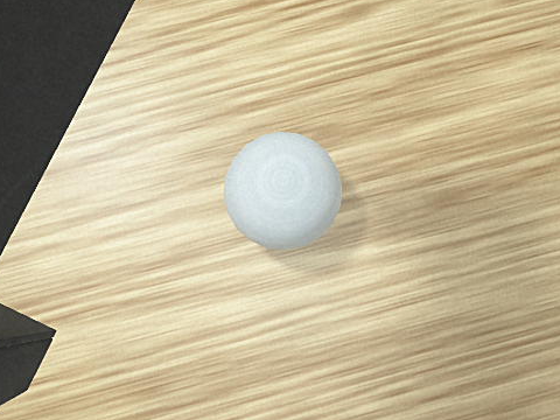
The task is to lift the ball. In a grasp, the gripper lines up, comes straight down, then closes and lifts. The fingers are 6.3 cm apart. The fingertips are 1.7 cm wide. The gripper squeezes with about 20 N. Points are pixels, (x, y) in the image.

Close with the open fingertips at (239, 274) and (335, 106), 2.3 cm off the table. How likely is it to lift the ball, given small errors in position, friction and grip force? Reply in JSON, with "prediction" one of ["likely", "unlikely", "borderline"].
{"prediction": "likely"}
